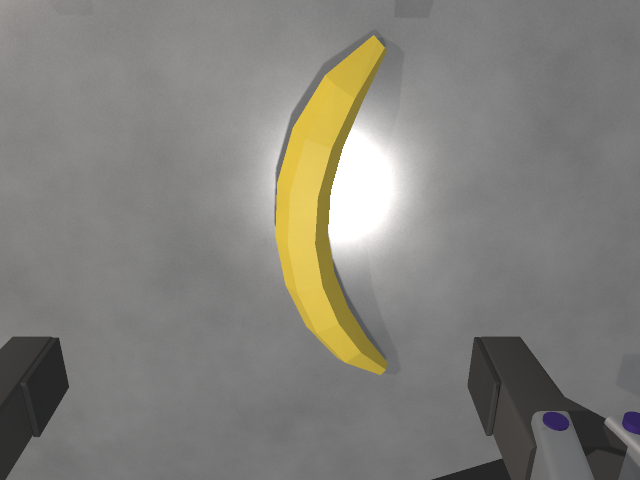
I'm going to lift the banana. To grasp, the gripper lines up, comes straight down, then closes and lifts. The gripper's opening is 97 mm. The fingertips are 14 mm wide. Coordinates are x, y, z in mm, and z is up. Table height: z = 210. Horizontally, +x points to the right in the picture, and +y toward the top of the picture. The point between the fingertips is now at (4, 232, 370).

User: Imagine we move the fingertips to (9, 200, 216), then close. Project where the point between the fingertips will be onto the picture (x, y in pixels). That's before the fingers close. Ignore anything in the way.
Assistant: (301, 229)

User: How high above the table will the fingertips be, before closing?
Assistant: 6 mm

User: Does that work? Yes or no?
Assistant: Yes
